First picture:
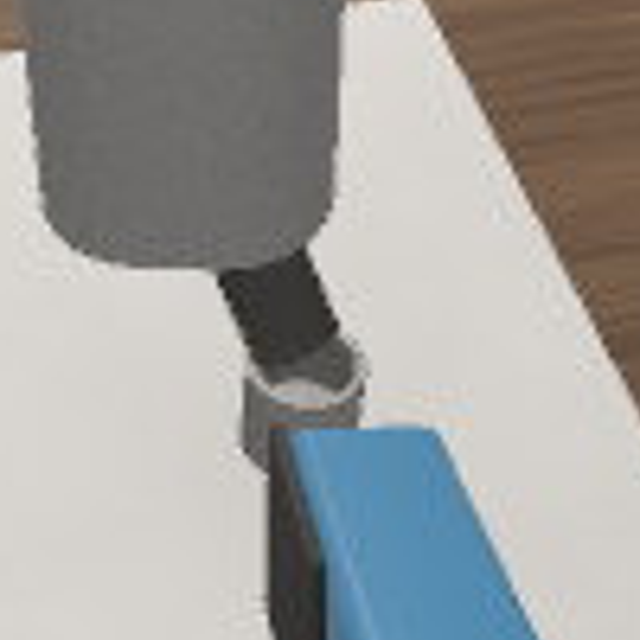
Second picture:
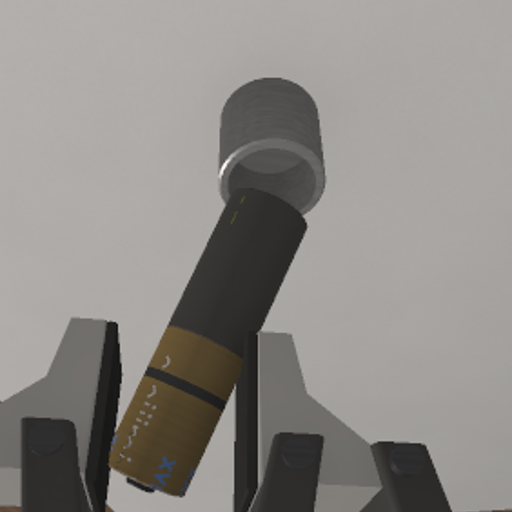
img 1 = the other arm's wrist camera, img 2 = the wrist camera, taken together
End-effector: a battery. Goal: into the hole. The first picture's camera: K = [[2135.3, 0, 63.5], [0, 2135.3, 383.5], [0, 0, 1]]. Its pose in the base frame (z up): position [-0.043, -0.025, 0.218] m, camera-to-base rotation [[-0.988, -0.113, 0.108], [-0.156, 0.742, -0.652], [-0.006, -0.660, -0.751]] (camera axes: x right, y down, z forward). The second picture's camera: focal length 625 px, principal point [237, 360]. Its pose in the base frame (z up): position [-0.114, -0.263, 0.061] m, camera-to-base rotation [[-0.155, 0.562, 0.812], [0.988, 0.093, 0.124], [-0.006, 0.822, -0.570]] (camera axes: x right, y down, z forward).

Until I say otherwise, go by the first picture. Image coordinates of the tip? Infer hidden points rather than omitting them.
[295, 344]
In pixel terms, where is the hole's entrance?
[306, 363]
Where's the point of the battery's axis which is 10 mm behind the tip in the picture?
[271, 287]
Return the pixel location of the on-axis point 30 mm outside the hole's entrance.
[323, 222]
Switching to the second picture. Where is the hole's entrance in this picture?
[271, 185]
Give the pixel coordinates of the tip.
[269, 210]
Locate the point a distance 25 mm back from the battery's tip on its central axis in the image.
[208, 340]
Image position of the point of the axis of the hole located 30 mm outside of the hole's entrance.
[277, 322]
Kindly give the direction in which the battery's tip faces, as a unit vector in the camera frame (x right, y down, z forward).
[0.41, -0.90, 0.14]
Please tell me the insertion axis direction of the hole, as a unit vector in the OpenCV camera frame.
[0.01, -0.82, 0.57]
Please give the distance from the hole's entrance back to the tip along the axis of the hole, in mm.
3.9
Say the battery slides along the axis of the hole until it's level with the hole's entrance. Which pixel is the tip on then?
[269, 194]
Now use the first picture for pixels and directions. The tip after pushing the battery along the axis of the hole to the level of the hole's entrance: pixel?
[293, 361]
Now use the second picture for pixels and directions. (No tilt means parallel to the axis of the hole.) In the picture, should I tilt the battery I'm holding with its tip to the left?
Yes
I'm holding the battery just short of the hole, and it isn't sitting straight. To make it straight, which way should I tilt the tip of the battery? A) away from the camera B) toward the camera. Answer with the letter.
A
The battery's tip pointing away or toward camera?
toward
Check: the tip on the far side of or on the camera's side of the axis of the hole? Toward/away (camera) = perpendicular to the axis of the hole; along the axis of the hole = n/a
far side
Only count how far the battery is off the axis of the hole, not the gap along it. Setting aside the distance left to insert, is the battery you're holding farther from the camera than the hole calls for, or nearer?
Farther
